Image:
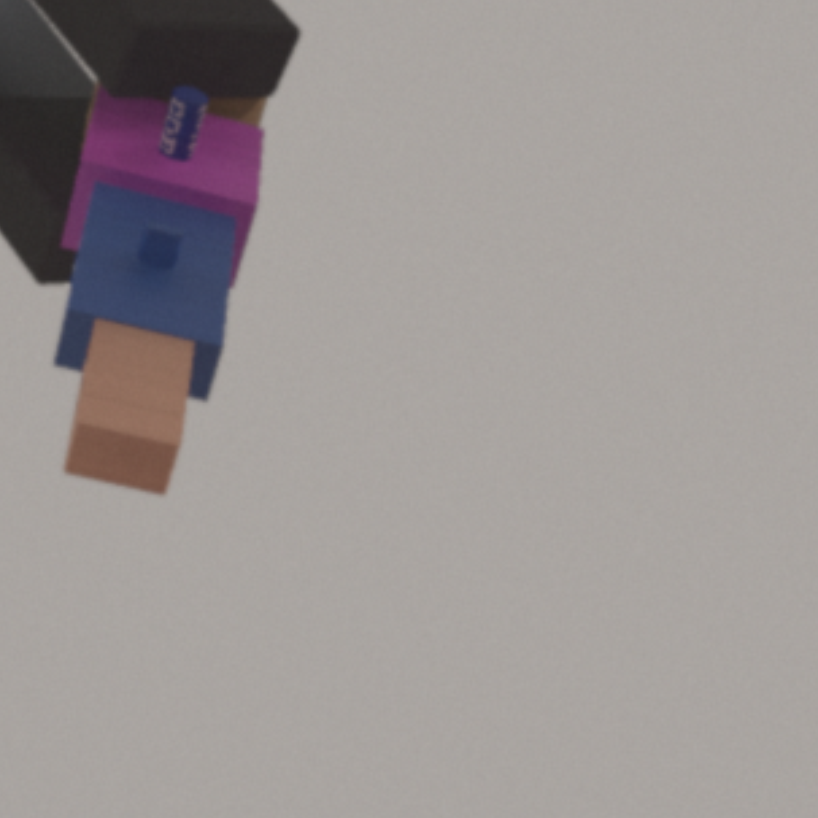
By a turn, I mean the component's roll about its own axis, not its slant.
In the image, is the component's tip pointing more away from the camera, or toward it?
toward
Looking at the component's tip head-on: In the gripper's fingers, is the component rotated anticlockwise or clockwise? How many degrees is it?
6° anticlockwise
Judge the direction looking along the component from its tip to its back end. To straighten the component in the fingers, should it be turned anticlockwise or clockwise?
clockwise
